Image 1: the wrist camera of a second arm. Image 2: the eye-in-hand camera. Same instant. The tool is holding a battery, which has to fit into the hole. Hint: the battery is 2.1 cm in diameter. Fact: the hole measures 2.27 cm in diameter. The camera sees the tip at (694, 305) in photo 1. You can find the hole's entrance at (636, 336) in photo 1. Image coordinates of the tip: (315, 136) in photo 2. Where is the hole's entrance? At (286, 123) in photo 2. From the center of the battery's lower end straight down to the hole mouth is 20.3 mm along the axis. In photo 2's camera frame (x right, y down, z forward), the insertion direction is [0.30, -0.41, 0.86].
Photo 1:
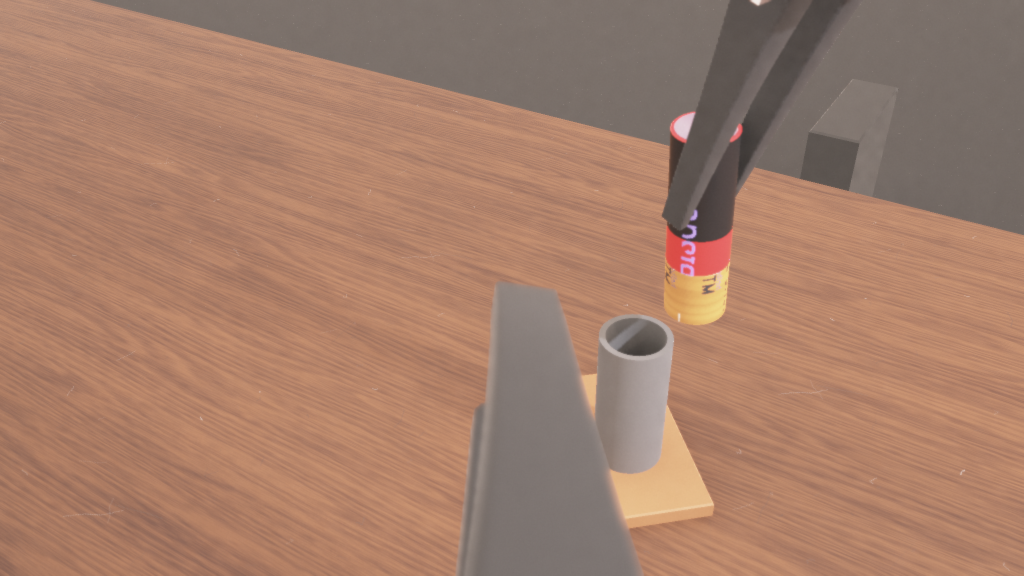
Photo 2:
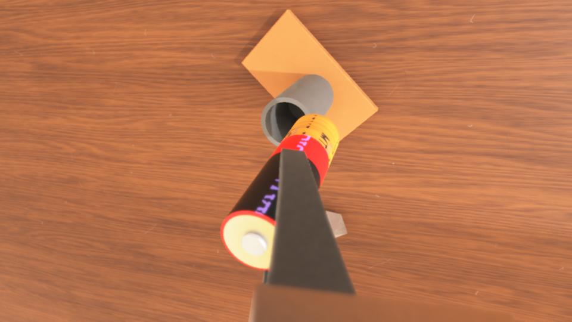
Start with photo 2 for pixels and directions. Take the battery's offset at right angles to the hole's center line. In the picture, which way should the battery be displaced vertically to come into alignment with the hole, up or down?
Down
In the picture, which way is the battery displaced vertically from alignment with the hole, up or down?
Up
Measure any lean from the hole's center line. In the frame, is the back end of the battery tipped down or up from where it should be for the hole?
down
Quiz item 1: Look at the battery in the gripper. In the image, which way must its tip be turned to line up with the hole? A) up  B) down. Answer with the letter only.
B
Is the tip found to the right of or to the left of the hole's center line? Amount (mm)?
right, 19.7 mm
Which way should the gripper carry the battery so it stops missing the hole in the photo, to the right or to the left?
It should carry it to the left.
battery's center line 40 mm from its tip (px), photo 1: (700, 210)
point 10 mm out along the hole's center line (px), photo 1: (638, 314)
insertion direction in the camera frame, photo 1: [0.01, 0.82, 0.58]
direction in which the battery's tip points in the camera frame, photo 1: [0.07, 0.78, 0.62]
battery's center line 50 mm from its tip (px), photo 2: (278, 201)
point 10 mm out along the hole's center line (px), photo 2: (280, 130)
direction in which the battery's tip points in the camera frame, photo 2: [0.31, -0.48, 0.82]
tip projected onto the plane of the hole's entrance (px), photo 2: (324, 121)
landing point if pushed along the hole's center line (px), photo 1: (688, 351)
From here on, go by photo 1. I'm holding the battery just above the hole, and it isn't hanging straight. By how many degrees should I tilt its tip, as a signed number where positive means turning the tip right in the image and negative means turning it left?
-2.8°
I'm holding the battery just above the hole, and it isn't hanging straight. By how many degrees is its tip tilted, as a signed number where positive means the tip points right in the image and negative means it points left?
2.8°
